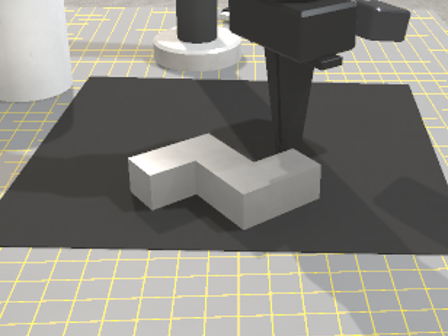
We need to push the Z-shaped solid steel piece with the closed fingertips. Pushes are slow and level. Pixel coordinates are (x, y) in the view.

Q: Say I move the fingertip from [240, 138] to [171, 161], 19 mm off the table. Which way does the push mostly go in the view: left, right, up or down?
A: left

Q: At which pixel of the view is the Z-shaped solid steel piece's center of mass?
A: [224, 178]

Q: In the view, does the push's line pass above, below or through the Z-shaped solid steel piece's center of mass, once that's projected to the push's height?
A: Above it

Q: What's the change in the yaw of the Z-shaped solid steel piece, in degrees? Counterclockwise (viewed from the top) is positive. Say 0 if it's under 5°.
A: 37
